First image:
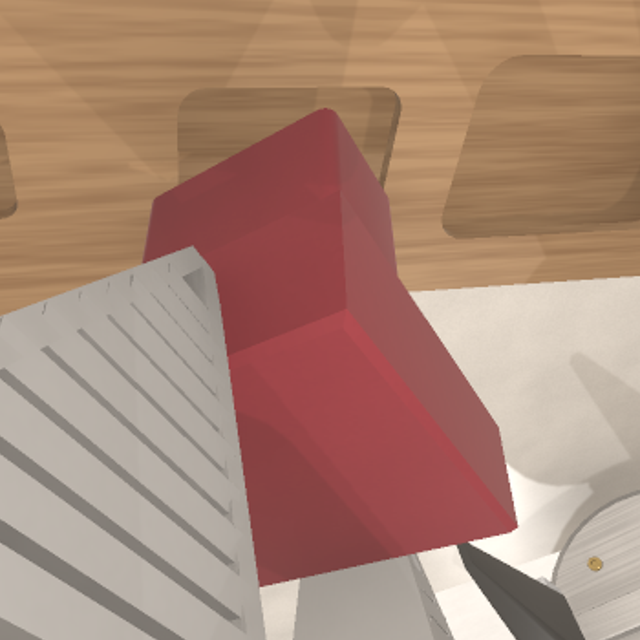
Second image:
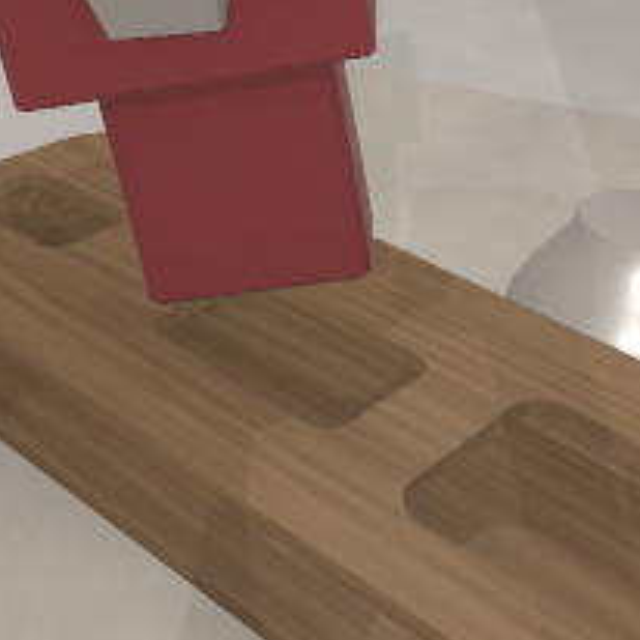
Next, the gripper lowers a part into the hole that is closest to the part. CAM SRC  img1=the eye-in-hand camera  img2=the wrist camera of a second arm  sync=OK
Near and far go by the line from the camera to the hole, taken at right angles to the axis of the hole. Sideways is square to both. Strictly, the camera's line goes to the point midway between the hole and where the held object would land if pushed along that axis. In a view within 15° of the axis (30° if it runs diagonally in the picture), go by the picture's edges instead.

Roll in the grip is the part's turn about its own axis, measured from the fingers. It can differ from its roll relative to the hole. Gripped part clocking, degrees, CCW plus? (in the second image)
+3°
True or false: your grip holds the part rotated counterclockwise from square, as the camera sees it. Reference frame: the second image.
True
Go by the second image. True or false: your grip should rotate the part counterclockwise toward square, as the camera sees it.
False
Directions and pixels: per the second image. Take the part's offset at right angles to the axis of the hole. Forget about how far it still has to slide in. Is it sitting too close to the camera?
No
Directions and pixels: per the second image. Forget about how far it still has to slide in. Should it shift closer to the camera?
Yes
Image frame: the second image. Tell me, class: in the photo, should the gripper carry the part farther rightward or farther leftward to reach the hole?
It should carry it farther rightward.
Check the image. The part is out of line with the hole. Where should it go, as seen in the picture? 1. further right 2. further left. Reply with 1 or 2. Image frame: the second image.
1
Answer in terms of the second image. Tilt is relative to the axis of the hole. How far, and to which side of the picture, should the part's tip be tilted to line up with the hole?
15° to the left
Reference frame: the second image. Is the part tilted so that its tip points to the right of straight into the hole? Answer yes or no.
yes
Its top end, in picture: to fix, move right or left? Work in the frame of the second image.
right
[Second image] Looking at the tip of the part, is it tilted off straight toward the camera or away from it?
Toward
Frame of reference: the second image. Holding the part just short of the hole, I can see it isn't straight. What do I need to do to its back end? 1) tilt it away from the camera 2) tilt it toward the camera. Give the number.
2
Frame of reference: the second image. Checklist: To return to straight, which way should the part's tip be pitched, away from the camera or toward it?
The tip should be pitched 2° away from the camera.
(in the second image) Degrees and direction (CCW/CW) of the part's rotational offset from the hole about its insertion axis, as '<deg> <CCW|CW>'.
38 CCW
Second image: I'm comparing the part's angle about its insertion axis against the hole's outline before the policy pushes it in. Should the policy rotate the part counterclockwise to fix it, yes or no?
No.
